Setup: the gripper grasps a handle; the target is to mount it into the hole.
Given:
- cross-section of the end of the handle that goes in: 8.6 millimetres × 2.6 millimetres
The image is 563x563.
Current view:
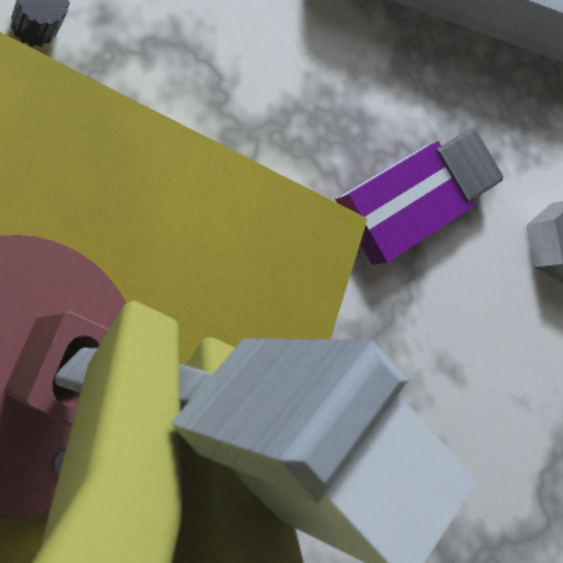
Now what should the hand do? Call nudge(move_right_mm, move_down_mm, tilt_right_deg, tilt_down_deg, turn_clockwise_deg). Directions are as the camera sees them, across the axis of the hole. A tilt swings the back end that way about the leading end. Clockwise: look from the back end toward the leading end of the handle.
nudge(2.6, 0.9, 0, 0, -22)
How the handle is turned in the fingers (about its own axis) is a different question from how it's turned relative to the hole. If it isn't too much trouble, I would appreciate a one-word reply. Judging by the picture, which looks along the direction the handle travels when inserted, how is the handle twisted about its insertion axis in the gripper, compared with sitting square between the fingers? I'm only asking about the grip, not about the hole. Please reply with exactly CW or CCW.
CW
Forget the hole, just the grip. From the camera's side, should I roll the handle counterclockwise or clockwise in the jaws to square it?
counterclockwise
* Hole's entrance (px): [77, 370]
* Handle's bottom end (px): [69, 366]
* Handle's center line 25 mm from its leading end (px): [97, 371]
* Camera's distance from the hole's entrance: 16.6 cm
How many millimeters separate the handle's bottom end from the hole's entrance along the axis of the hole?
Can't tell exactly when looking along the axis: about 0 to 11 mm. A look from the side would settle it.
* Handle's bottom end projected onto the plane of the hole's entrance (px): [64, 365]
